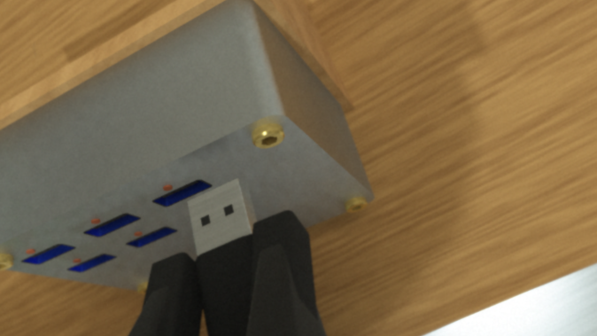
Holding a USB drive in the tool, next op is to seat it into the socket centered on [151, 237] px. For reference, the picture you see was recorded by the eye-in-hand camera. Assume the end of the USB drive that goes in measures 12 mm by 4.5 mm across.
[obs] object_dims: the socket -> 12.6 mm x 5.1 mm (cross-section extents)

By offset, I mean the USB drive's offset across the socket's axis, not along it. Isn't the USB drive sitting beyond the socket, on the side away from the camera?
No

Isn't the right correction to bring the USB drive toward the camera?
No

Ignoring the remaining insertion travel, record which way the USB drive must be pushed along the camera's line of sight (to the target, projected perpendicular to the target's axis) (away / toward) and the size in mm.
Away, 35.1 mm

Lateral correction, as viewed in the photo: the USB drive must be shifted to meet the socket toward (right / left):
Left

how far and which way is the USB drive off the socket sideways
15.9 mm right
